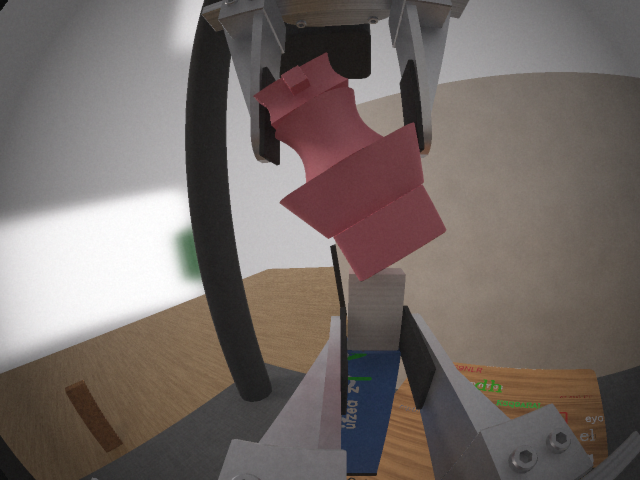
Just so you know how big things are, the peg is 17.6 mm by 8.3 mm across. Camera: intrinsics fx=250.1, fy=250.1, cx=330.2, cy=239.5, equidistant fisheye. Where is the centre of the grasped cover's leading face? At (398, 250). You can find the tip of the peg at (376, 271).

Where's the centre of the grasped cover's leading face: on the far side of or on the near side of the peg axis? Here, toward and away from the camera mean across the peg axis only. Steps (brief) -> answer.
Leading end at (398, 250), peg at (376, 271)
Gap along the axis ≈ 7.3 mm
Pushed straight on, it lands at (397, 274)
Its miss has a component of 2.1 px to the near side
Scale that way ≈ 0.83 px/mm
Offset = 2.1 / 0.83 = 2.5 mm
Answer: near side
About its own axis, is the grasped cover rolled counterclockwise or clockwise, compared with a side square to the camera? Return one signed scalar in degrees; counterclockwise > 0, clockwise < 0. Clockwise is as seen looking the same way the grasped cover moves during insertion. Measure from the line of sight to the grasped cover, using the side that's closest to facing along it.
4
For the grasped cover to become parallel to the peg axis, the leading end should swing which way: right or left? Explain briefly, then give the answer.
Leading end at (398, 250)
50 mm back along its center line: (313, 111)
If it were straight, that would be at (396, 91)
The difference has a component of 82.9 px left
At about 3.23 px/mm, that's 82.9 / 3.23 = 25.7 mm
Its back end leans asin(25.7 / 50) = 31° that way, so its leading end points right
Answer: left
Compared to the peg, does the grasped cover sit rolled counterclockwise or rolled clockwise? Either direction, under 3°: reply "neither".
neither
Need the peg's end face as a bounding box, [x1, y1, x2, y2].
[348, 267, 405, 274]
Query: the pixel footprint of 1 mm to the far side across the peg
0.8
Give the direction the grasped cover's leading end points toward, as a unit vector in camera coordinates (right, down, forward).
[0.52, 0.85, 0.08]
